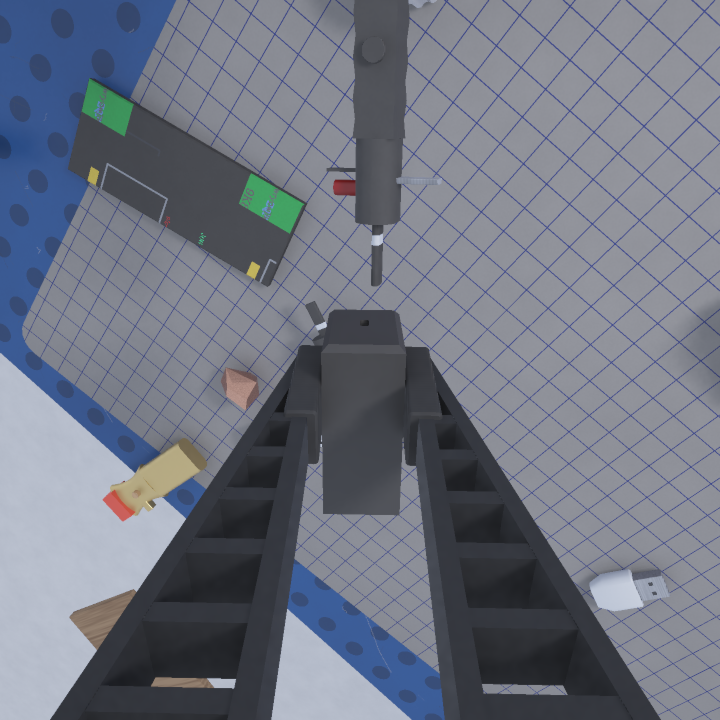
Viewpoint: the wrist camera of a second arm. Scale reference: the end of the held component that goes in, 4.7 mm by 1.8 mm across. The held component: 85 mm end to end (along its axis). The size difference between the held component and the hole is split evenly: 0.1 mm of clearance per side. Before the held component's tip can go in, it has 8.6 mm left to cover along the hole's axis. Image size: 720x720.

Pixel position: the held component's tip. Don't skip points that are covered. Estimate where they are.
(376, 284)

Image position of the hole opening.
(364, 322)

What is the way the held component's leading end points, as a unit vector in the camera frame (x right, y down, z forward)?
[-0.01, 0.93, 0.36]

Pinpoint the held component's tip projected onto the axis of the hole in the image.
(365, 286)

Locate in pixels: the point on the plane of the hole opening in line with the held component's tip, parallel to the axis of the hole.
(375, 320)

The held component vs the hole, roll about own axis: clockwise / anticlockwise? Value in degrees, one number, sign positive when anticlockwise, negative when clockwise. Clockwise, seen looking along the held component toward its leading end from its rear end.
-15

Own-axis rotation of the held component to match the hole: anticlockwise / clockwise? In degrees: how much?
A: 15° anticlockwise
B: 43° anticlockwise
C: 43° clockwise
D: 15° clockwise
A

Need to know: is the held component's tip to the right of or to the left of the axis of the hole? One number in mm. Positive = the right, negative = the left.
2.6

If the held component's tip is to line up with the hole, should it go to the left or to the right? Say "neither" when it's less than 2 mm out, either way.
Left

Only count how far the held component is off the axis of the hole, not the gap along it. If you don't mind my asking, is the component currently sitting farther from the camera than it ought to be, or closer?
farther

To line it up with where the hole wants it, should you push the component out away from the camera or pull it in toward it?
Pull in

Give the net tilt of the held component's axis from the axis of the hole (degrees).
0°

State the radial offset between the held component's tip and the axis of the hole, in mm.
3.5 mm
